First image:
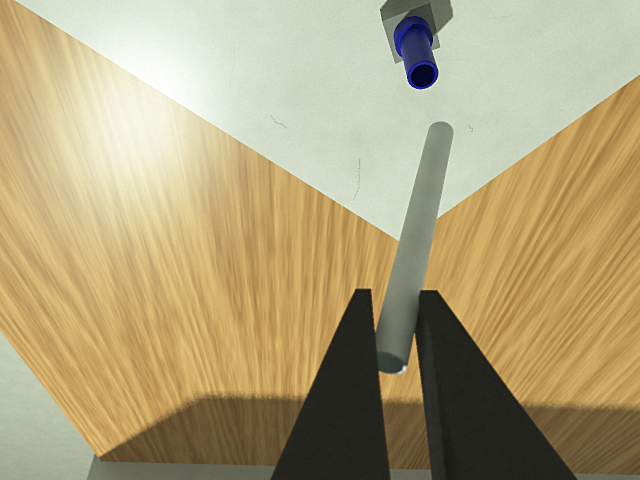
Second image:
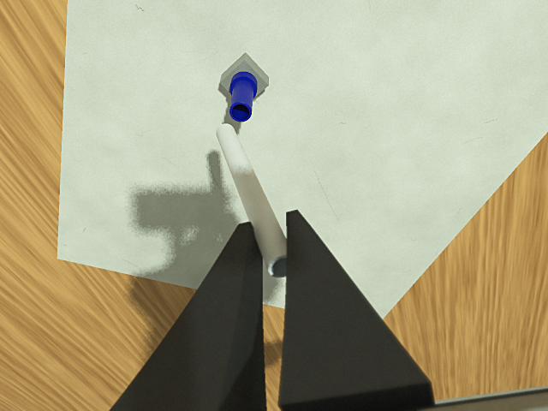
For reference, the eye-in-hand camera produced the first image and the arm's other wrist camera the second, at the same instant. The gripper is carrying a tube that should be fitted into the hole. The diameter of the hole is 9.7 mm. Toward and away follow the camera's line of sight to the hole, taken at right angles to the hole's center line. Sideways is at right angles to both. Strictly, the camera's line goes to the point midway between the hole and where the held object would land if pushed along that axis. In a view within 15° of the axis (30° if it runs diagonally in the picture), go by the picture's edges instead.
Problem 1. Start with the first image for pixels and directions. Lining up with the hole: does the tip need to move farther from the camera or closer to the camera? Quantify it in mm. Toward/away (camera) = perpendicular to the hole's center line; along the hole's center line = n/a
Closer, 7.0 mm

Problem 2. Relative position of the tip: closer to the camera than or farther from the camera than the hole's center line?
Farther

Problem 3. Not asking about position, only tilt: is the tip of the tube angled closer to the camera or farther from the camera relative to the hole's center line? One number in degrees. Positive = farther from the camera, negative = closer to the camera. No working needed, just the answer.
+6.9

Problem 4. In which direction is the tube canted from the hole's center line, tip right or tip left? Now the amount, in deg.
Right, 14.8°

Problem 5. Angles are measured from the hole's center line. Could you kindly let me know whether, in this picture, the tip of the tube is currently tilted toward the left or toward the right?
The tip is tilted toward the right.

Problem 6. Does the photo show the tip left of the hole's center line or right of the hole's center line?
Right

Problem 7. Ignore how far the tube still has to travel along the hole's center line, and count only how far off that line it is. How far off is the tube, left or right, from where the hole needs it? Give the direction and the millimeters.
0.8 mm right
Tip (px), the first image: (440, 132)
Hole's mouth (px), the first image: (422, 75)
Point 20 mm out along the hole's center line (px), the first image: (430, 103)
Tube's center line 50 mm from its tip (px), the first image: (419, 225)
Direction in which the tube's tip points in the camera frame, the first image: [0.29, -0.69, 0.66]
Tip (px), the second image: (225, 132)
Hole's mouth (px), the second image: (240, 112)
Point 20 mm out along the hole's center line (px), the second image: (238, 131)
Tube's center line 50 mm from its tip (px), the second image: (248, 185)
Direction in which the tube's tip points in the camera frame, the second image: [-0.27, -0.55, 0.79]
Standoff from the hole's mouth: 29.5 mm
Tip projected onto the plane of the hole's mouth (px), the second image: (230, 104)
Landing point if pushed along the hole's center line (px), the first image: (429, 90)

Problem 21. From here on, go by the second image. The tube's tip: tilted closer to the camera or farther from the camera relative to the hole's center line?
Farther
